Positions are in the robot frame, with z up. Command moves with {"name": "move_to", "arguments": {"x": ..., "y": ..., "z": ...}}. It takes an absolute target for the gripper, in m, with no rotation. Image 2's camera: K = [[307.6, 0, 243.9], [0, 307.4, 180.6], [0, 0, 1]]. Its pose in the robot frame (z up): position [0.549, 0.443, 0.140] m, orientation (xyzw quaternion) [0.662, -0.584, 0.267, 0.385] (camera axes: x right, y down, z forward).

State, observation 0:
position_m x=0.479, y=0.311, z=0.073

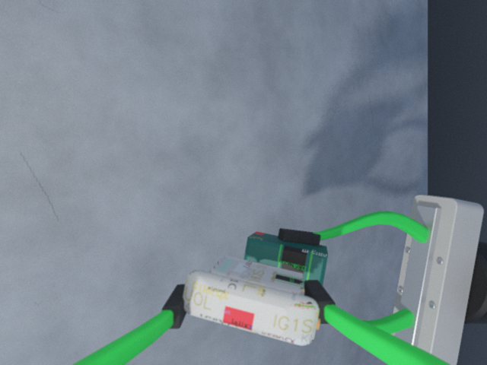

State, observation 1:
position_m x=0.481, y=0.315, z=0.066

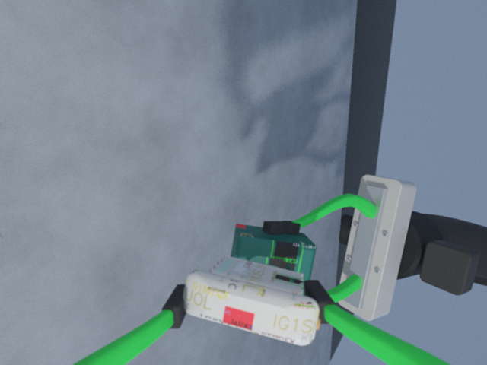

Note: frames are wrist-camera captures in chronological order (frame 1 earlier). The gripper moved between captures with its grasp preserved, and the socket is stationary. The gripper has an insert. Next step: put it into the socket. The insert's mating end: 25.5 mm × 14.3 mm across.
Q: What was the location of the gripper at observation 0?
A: x=0.479, y=0.311, z=0.073
